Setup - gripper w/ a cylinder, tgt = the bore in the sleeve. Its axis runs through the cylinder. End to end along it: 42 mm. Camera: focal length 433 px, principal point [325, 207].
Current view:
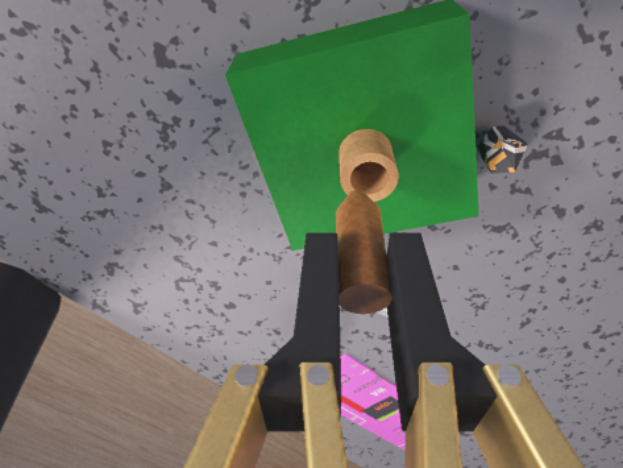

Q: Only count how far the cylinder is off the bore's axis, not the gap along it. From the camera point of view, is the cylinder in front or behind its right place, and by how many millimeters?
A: In front, 7.0 mm
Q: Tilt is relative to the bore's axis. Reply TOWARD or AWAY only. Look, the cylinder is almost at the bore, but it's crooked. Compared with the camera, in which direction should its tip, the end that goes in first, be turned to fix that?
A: AWAY
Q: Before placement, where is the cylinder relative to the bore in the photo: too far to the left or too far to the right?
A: It's too far to the left.
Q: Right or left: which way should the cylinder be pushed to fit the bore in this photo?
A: It should be pushed to the right.
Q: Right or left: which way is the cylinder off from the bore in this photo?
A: It's off to the left.
